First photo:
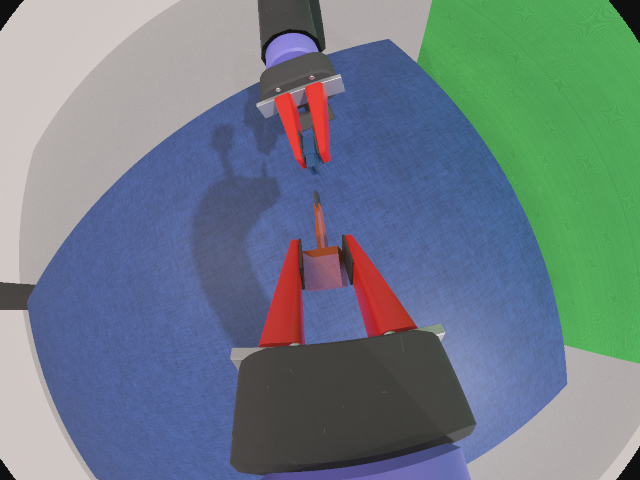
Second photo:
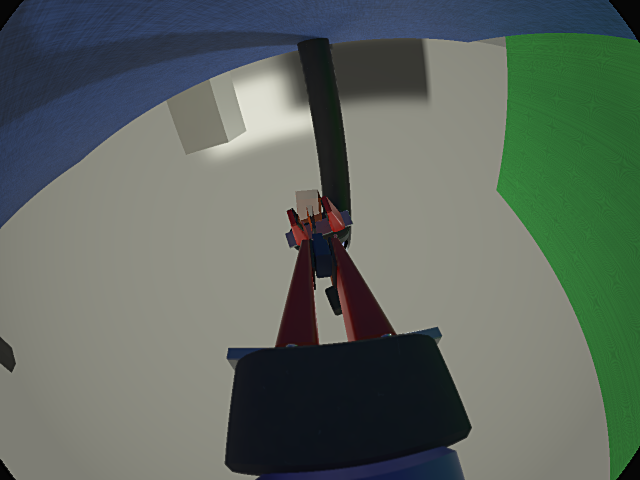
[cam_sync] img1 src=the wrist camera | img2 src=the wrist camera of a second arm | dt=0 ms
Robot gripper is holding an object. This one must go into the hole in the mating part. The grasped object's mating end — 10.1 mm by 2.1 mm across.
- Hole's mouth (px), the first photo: (313, 170)
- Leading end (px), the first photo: (316, 192)
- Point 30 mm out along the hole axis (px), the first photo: (317, 205)
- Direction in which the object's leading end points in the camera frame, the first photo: [-0.11, -0.97, 0.24]
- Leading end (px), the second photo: (315, 233)
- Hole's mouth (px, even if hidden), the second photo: (317, 242)
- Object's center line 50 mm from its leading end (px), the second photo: (308, 208)
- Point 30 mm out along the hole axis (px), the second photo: (311, 223)
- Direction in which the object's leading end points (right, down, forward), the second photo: [0.13, 0.54, -0.83]
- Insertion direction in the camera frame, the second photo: [0.14, 0.53, -0.84]
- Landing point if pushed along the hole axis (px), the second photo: (319, 248)
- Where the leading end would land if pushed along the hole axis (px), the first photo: (313, 166)
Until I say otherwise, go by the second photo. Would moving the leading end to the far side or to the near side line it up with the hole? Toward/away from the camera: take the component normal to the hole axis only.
Near side
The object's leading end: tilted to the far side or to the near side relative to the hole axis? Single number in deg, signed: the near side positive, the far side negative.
0
